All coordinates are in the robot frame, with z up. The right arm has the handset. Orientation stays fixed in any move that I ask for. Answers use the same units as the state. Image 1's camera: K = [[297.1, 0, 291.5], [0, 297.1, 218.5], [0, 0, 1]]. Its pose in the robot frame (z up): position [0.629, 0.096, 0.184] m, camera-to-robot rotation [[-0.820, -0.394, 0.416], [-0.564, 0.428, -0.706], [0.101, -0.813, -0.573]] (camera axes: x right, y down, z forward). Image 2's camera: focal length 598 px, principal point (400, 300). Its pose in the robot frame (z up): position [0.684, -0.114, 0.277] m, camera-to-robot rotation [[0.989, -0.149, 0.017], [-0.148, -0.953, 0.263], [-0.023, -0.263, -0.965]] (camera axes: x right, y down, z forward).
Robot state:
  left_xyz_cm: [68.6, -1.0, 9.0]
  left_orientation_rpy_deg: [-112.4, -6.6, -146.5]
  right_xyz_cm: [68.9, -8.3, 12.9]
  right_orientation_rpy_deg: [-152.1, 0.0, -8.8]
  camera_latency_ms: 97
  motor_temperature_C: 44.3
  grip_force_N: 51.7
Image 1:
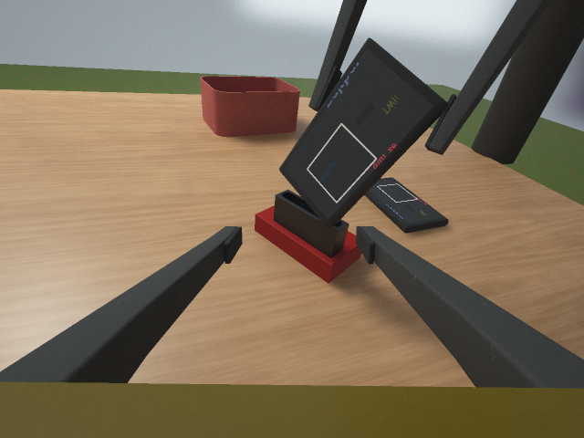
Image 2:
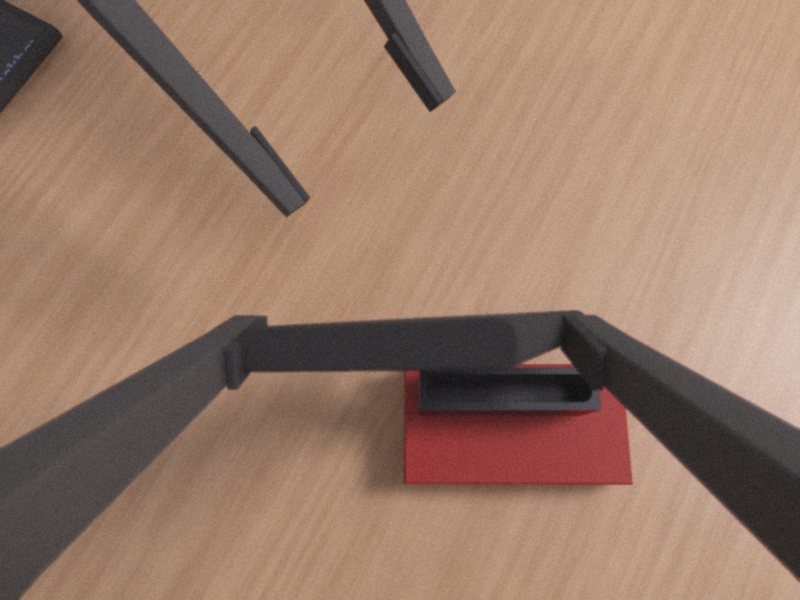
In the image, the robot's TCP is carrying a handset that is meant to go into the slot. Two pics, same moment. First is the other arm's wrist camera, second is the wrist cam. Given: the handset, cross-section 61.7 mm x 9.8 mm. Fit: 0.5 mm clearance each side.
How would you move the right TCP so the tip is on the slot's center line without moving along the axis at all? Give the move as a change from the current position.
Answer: [0.4, -1.9, 0.0]
